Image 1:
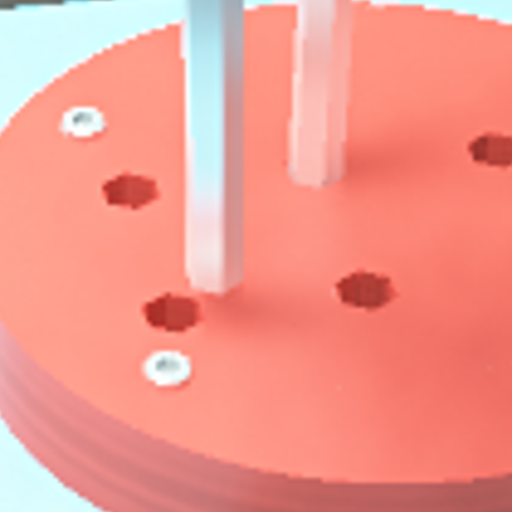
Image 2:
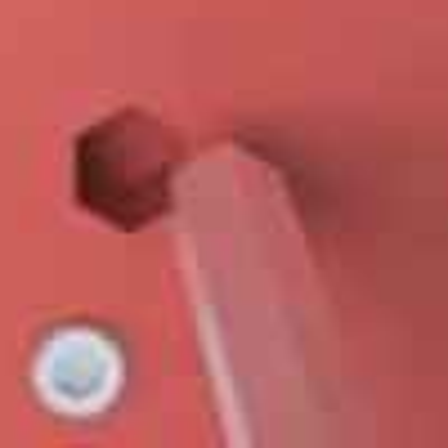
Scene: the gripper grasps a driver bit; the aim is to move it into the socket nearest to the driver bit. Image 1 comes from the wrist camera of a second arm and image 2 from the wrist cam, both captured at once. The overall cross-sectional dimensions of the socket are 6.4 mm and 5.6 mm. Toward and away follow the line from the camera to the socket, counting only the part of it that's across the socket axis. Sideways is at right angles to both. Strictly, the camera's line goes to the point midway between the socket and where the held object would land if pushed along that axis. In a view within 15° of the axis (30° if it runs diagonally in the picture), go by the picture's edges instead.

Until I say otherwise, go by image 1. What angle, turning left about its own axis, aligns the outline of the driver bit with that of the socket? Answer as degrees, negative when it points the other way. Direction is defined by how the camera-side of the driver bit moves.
0

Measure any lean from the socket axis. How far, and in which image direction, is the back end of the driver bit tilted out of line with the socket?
2° to the left

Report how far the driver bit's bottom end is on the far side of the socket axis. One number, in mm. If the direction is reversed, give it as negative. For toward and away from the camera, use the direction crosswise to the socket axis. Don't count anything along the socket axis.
1

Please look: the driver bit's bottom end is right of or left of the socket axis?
right

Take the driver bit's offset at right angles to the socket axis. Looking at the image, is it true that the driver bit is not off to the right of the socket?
No

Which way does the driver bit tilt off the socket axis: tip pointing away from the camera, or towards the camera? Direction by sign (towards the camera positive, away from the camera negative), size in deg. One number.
-3

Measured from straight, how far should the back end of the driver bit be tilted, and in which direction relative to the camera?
3°, away from the camera
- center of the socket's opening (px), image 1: (173, 313)
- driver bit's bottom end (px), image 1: (214, 277)
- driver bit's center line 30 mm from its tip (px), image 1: (214, 27)
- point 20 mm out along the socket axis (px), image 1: (178, 144)
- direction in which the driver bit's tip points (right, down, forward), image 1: [0.00, 0.74, 0.67]
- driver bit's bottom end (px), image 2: (225, 198)
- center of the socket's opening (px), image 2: (131, 169)
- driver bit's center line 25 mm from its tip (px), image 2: (293, 412)
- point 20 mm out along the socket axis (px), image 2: (191, 303)
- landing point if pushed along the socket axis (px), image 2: (212, 174)
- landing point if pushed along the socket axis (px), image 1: (213, 310)

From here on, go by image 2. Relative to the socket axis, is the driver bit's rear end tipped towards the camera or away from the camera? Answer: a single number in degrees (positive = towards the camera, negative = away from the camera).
-1
